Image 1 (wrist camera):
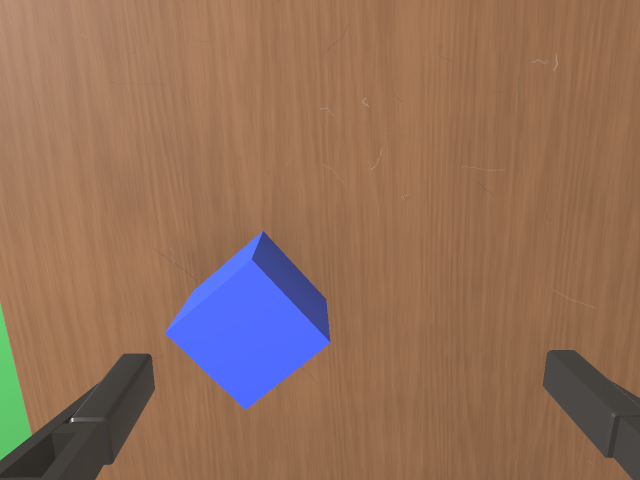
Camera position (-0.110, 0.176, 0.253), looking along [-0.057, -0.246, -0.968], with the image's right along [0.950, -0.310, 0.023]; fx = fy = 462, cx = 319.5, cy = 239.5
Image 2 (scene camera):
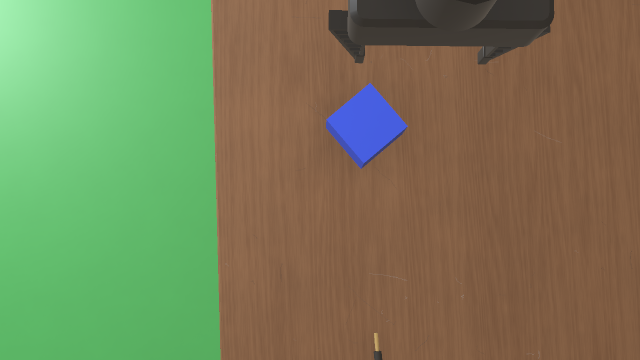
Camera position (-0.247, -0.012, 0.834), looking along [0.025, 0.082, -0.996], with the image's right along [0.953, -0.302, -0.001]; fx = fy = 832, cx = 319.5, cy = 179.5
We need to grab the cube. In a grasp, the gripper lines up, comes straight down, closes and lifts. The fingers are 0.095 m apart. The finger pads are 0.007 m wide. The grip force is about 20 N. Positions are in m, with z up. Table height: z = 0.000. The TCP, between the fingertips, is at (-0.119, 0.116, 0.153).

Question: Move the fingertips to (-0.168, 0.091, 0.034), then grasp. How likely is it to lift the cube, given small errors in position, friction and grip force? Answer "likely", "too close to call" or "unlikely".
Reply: likely

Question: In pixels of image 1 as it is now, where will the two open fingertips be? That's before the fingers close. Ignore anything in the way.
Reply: (161, 318) and (347, 317)
